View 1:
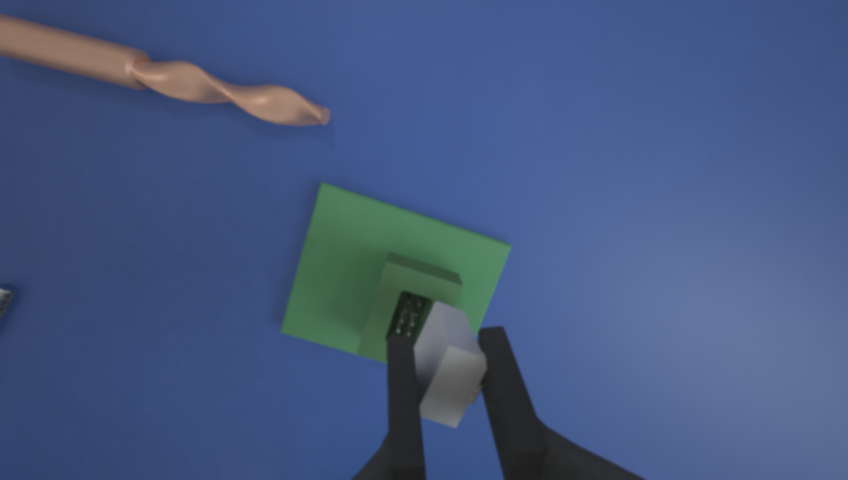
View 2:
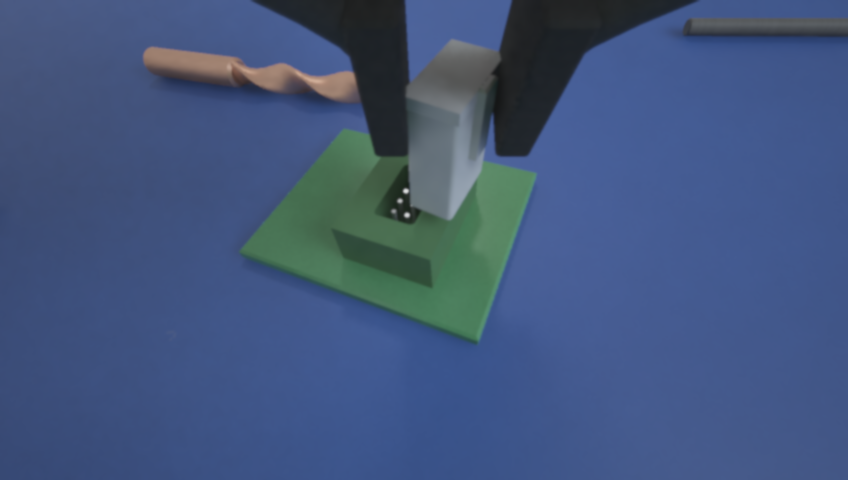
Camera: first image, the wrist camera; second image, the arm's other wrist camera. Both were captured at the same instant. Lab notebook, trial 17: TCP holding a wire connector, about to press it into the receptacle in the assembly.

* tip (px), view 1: [439, 330]
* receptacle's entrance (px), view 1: [408, 320]
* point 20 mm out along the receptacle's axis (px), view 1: [406, 360]
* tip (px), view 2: [447, 187]
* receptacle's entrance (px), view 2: [408, 192]
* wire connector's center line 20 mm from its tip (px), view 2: [453, 95]
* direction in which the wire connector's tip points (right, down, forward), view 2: [0.00, 0.57, 0.82]
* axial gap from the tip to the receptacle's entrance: 3 mm
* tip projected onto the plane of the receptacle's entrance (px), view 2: [447, 198]
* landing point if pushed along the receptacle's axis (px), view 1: [438, 325]
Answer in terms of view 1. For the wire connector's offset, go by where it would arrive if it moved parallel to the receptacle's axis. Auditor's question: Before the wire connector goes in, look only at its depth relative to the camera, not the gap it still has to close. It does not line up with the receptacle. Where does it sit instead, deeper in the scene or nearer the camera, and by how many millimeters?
Deeper in the scene, 2 mm
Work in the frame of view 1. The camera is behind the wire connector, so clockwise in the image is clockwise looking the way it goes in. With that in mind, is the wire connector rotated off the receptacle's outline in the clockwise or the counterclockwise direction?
It's rotated off in the clockwise direction.
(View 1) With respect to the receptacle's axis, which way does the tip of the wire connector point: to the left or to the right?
left
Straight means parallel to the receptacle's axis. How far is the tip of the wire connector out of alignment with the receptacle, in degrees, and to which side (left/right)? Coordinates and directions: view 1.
3 degrees, left
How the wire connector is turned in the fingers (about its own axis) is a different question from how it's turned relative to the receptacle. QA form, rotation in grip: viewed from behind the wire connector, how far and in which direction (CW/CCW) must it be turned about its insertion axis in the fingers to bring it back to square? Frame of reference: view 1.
28° CCW
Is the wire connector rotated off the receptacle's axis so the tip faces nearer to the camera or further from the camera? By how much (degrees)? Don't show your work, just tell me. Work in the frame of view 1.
nearer, 2°
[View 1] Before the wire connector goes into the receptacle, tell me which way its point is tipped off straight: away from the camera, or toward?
Toward
